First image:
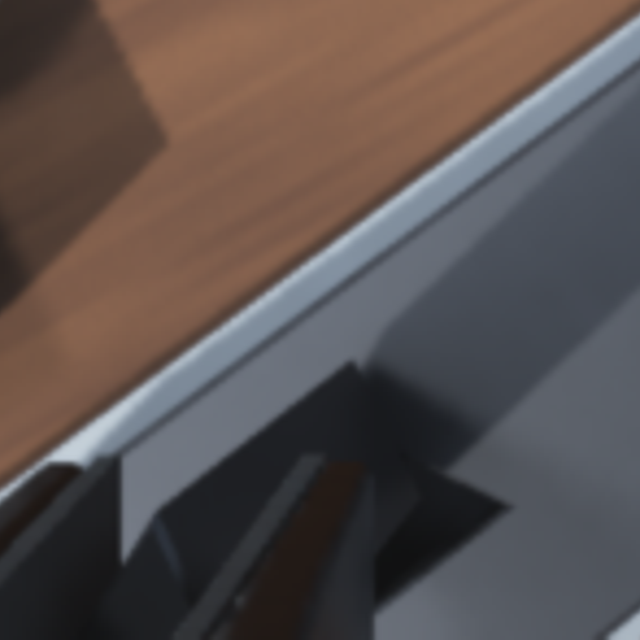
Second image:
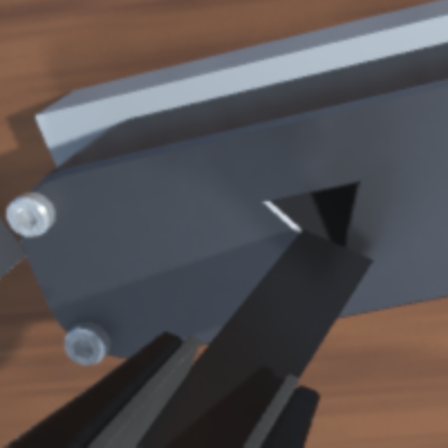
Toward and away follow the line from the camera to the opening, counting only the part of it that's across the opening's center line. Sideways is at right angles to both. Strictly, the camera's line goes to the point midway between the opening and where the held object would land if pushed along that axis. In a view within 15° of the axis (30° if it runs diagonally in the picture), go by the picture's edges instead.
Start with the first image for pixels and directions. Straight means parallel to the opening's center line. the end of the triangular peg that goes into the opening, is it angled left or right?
left

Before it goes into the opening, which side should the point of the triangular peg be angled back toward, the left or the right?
It should be angled back toward the right.

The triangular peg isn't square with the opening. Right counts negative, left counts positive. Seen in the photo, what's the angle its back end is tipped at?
-3°

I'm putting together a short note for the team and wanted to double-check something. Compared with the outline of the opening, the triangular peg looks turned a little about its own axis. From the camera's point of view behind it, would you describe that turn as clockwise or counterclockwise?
Clockwise

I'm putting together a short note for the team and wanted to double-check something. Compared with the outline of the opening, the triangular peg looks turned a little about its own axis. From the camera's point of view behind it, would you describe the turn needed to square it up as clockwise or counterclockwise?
Counterclockwise

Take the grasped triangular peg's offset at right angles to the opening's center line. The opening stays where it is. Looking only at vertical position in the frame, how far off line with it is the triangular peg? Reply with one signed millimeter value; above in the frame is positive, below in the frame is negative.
+5.4 mm

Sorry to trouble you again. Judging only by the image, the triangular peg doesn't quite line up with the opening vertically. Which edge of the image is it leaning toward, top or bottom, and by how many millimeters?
Top, 5.4 mm

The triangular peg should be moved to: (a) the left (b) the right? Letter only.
b

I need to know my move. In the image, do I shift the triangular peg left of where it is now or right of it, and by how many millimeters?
Right of it, 4.0 mm

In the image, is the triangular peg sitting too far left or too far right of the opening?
Left
